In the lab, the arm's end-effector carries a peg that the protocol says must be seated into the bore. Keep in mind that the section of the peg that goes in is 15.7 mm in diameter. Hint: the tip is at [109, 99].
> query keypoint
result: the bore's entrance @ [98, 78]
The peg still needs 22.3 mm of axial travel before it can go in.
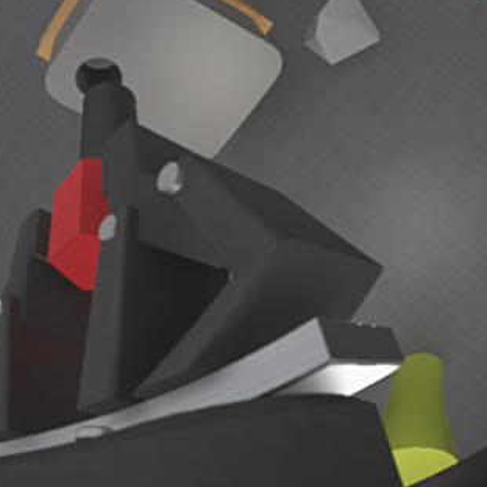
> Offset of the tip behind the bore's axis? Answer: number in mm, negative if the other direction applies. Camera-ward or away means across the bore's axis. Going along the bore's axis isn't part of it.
-4.8

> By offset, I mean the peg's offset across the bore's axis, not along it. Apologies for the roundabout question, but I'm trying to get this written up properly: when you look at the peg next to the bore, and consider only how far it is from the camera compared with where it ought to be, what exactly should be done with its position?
Move it farther from the camera

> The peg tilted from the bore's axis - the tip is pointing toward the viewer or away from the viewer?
Toward

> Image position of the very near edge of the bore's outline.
[98, 57]

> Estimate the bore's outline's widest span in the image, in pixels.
48

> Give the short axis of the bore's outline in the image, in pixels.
41

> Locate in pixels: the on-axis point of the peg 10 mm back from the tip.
[109, 120]

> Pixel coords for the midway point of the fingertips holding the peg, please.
[101, 194]

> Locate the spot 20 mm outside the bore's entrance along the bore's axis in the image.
[98, 109]

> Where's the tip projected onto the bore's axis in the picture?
[98, 112]

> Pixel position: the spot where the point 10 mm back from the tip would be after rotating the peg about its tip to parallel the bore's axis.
[110, 117]

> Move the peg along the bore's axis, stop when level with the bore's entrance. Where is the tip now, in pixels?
[108, 66]
